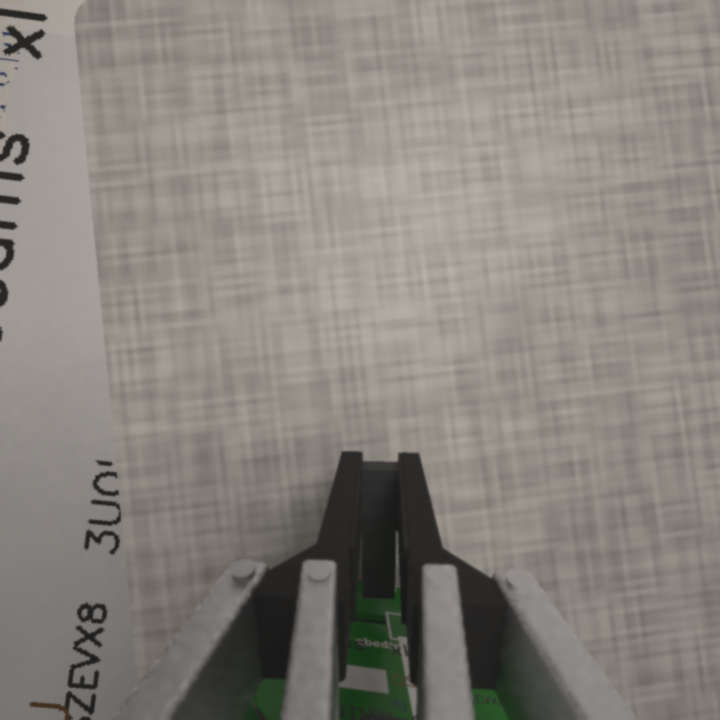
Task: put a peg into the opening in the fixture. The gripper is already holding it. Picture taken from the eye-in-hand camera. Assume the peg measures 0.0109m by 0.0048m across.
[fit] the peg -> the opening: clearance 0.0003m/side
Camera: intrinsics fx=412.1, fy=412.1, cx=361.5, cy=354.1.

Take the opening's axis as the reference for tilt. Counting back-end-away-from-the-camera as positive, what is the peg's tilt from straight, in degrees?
-21 degrees

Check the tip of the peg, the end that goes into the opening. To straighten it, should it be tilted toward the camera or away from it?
Toward the camera

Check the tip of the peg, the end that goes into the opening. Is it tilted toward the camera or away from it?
Away from it

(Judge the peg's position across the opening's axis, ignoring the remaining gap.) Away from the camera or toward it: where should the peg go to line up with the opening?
Toward it

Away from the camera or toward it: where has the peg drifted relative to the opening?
Away from it

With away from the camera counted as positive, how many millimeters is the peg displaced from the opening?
5 mm

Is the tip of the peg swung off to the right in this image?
Yes.

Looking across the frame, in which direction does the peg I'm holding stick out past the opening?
To the right.

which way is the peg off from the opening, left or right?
right
